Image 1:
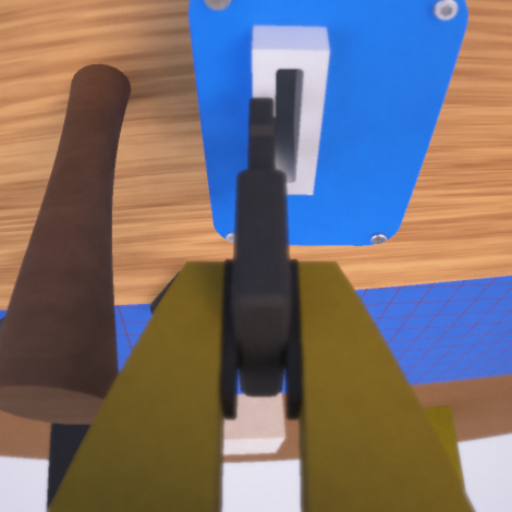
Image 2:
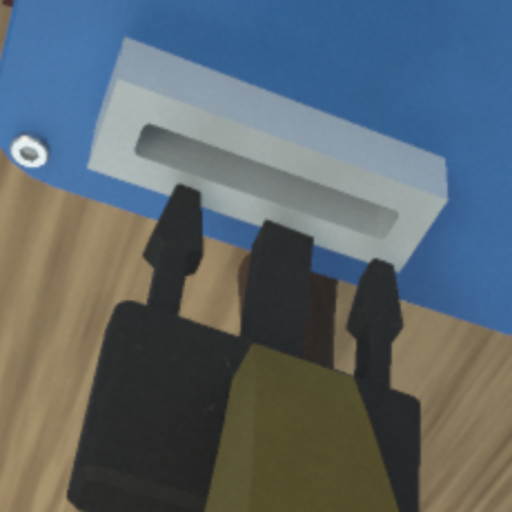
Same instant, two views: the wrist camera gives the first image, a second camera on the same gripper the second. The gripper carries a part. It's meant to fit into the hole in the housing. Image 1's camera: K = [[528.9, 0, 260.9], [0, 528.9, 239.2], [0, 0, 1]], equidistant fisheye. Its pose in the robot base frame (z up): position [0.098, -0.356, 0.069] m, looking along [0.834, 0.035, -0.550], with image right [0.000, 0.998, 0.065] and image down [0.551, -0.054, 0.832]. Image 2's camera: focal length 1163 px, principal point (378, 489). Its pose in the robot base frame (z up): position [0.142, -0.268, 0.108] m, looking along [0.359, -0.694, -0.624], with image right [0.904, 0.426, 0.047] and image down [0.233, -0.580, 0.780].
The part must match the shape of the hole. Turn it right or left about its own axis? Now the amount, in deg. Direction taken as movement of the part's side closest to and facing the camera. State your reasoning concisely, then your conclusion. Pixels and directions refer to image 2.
Across its leading end, its midline runs from (171, 195) to (388, 277)
Matched to the hole, that would run from (171, 195) to (388, 277)
So it's rolled about 0°
Answer: 0 degrees
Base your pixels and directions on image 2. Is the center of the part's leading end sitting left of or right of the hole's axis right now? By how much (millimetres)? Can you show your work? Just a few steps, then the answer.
Leading end at (283, 237), hole at (270, 184)
Gap along the axis ≈ 2.5 mm
Pushed straight in, it lands at (283, 223)
Its miss has a component of 15.2 px right
Scale that way ≈ 8.55 px/mm
Offset = 15.2 / 8.55 = 1.8 mm
Answer: 1.8 mm right
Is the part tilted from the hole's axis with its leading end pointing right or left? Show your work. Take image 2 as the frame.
Leading end at (283, 237)
10 mm back along its center line: (276, 297)
If it were straight, that would be at (280, 299)
The difference has a component of 4.2 px left
At about 8.85 px/mm, that's 4.2 / 8.85 = 0.5 mm
Its rear end leans asin(0.5 / 10) = 3° that way, so its leading end points right
Answer: Right
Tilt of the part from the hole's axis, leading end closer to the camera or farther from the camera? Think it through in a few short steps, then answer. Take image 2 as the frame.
If it were straight, the part would be seen about 43° from end-on
It's seen about 42° from end-on
Its rear end leans 43 - 42 = 1° closer to the camera, so its leading end points farther from the camera
Answer: Farther
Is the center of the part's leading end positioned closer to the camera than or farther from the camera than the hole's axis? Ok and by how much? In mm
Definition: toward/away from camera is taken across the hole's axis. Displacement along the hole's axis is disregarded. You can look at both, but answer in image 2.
5.8 mm farther
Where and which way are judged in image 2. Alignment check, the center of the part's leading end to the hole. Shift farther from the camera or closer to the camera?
Closer
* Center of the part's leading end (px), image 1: (261, 153)
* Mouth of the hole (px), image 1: (287, 131)
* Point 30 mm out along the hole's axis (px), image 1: (289, 265)
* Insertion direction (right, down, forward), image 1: [0.01, -0.83, 0.55]
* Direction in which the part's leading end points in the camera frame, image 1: [0.00, -0.80, 0.60]
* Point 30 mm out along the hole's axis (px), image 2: (259, 385)
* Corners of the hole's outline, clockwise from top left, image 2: (144, 121), (401, 212), (383, 240), (132, 154)
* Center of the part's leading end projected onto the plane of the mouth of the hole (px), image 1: (261, 144)
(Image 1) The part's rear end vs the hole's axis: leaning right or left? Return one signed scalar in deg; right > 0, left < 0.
1
